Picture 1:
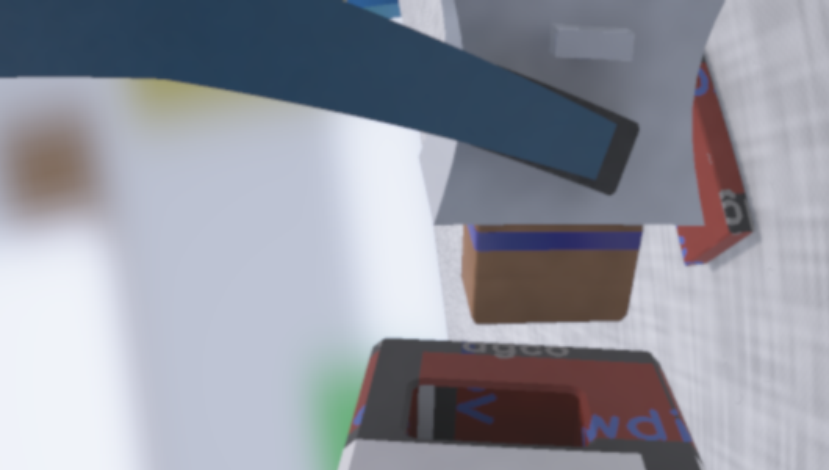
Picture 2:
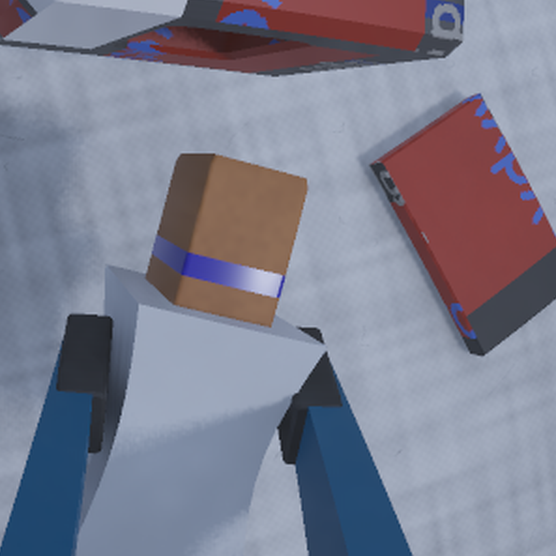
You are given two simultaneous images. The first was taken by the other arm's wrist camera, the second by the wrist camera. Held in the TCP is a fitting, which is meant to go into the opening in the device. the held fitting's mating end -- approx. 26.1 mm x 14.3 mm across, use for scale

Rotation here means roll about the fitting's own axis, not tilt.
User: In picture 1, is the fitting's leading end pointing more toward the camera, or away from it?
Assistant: away

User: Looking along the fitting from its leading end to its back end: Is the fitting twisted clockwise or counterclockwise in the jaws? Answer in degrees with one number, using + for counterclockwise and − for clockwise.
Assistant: 8

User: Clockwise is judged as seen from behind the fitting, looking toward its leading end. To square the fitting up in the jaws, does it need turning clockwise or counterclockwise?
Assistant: counterclockwise

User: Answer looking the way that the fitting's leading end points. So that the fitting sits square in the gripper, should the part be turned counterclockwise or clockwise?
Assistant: counterclockwise

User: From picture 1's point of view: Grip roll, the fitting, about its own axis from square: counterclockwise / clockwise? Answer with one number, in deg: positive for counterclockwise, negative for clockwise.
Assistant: -8
